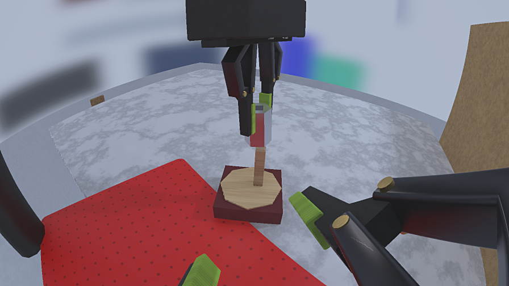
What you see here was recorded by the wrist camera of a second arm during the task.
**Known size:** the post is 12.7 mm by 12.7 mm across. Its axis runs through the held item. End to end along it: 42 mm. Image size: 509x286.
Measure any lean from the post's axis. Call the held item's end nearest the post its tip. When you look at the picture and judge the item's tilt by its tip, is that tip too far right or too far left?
The tip is too far right.

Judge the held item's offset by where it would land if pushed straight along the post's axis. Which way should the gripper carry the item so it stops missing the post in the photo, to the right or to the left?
It should carry it to the right.

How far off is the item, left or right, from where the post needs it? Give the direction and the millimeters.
4.0 mm left

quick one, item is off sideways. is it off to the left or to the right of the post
to the left
